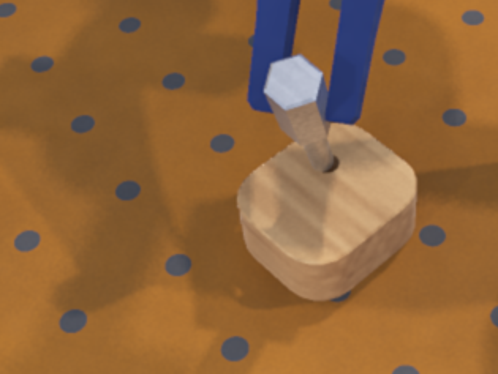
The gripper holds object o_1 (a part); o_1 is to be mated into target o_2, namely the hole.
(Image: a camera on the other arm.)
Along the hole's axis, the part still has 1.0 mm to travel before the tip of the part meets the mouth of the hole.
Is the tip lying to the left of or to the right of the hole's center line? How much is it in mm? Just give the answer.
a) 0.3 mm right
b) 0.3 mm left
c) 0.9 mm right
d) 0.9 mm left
d

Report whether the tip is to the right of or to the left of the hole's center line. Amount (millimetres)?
0.9 mm left

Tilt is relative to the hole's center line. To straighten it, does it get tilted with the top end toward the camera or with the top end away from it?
Top away
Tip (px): (322, 160)
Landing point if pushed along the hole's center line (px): (322, 163)
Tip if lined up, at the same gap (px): (326, 160)

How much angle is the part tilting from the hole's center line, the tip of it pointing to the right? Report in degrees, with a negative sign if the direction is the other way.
5
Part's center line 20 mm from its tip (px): (309, 126)
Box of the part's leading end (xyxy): [310, 149, 333, 171]
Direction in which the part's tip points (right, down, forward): [0.10, 0.23, 0.97]
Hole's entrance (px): (327, 163)
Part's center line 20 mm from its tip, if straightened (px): (316, 90)
